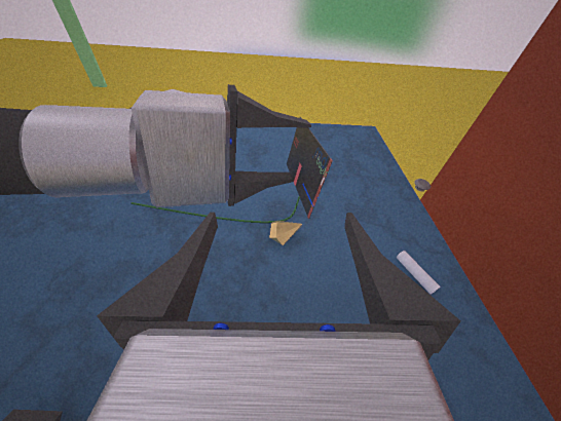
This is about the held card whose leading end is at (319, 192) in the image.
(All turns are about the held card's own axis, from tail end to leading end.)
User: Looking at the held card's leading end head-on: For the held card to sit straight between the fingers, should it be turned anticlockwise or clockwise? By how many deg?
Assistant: 5° anticlockwise
